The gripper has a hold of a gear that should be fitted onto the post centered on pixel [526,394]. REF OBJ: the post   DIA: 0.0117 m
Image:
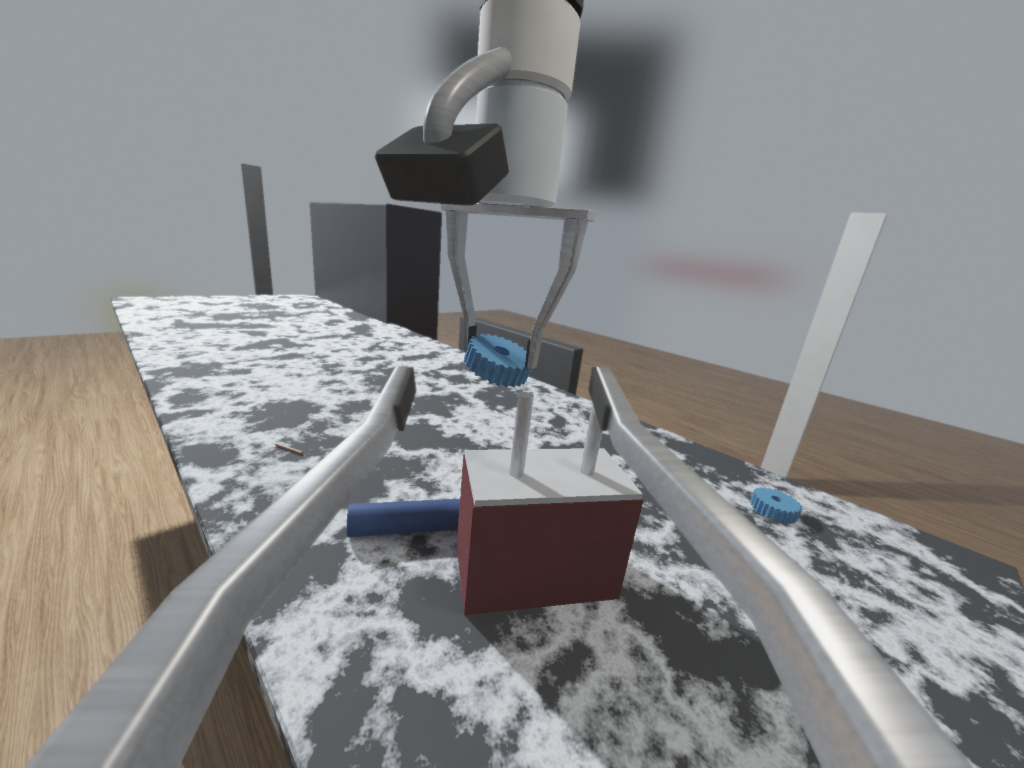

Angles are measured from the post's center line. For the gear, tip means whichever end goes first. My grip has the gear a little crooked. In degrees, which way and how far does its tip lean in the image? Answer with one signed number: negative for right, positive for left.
15°
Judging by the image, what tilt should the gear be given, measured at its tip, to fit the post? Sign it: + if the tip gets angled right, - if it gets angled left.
15°
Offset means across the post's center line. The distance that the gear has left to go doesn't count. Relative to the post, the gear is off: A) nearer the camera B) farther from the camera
B
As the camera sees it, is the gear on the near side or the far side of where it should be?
the far side
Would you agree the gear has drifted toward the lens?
No
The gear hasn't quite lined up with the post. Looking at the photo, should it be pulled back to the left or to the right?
It should be pulled back to the right.
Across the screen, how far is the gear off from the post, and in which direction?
25.0 mm to the left
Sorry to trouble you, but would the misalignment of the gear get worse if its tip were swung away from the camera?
Yes
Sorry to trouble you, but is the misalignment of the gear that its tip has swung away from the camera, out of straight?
Yes
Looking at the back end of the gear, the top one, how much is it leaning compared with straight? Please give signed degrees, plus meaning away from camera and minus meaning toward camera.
-9°
